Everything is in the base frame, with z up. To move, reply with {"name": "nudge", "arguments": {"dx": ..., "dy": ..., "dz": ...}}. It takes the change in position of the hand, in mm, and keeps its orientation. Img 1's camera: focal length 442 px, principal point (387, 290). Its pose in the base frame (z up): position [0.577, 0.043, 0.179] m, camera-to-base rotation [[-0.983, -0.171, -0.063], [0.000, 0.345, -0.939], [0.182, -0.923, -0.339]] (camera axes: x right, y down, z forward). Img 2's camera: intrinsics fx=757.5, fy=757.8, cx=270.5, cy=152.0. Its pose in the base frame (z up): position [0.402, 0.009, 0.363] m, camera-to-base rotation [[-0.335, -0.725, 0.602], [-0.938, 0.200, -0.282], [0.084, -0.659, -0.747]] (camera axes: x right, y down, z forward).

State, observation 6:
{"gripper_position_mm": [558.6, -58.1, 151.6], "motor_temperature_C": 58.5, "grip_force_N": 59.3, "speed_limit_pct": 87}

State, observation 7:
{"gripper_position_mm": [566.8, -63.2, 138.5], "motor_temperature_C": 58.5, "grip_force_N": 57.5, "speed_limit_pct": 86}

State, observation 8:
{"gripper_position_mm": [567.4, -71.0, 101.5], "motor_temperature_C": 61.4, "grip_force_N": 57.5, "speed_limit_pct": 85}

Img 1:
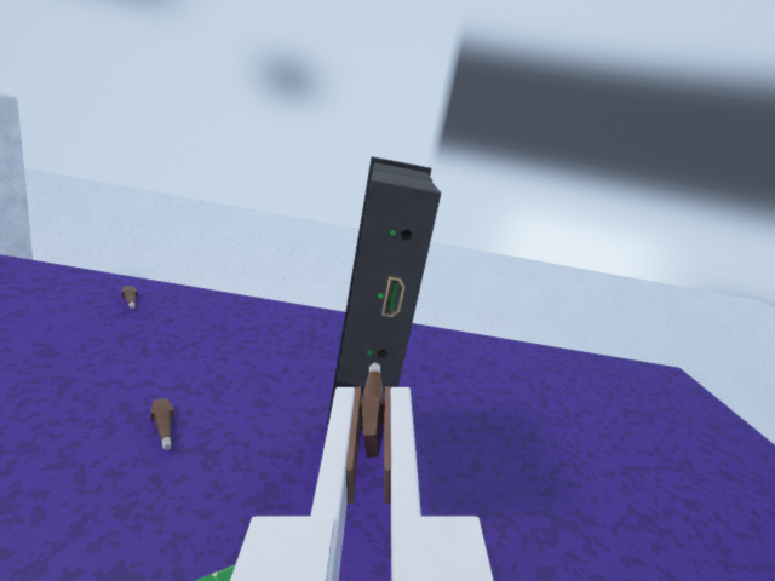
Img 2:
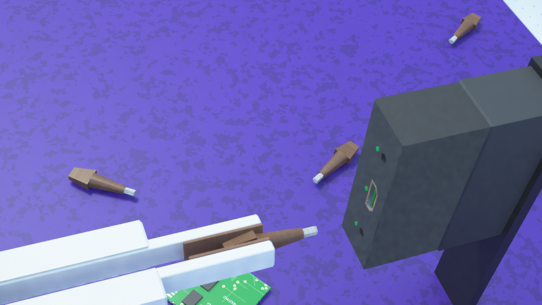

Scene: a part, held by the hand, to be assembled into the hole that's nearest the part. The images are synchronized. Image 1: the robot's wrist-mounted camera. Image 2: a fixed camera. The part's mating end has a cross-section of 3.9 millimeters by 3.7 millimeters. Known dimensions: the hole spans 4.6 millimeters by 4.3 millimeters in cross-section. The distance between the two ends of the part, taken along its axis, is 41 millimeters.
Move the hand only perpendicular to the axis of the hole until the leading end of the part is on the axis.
{"name": "nudge", "arguments": {"dx": -3.3, "dy": 0.0, "dz": -5.8}}
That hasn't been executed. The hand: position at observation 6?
[558.6, -58.1, 151.6]
